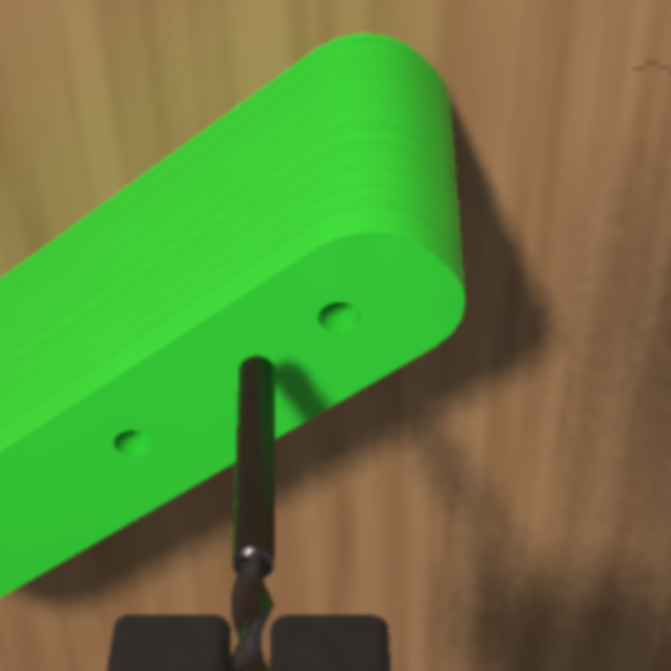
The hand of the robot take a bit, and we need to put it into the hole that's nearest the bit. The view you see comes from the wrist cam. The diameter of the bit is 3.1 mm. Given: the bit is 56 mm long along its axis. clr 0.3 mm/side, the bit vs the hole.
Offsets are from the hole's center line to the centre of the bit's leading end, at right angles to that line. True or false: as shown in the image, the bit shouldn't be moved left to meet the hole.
True

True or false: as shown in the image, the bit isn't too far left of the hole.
False

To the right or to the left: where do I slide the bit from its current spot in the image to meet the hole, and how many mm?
To the right, 7 mm

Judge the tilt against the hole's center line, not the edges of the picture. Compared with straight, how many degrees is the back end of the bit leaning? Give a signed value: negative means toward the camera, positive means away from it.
-13°

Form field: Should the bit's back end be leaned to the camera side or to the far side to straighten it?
The back end should be leaned 13° to the far side.

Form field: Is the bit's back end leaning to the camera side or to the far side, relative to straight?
The back end leans 13° to the camera side.
